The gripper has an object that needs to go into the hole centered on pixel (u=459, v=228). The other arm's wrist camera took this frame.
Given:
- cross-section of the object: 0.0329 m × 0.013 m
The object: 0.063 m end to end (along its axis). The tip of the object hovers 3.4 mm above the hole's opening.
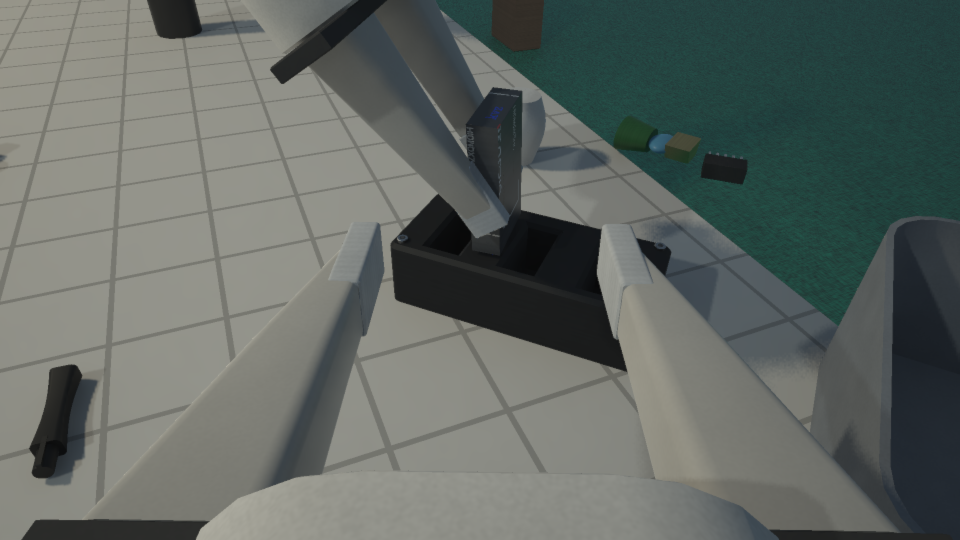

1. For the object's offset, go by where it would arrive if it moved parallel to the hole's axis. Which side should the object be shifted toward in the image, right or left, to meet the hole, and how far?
Left, 18 mm
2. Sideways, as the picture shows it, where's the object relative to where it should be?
Too far right
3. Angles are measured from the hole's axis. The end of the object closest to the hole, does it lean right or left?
It leans right.
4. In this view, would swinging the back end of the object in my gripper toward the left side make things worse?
Yes
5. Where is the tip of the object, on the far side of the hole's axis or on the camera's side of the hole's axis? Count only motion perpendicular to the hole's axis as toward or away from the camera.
Camera's side
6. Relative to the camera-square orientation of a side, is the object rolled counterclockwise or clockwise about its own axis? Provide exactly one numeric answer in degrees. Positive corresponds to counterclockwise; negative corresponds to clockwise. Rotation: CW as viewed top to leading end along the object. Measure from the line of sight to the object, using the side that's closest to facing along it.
-19
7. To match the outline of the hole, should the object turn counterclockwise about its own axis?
No
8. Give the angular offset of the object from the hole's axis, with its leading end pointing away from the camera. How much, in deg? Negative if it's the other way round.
4
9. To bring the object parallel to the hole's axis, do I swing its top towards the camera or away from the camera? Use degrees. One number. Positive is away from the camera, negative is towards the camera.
4
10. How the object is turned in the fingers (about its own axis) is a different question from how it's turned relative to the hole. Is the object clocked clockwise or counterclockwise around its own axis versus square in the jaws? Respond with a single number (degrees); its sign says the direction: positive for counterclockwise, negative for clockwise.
-9
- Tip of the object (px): [497, 231]
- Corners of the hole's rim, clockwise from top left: [460, 207], [488, 214], [458, 252], [427, 244]
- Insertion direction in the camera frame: [-0.02, 0.79, 0.62]
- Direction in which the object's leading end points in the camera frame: [0.03, 0.74, 0.67]
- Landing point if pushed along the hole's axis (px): [497, 237]
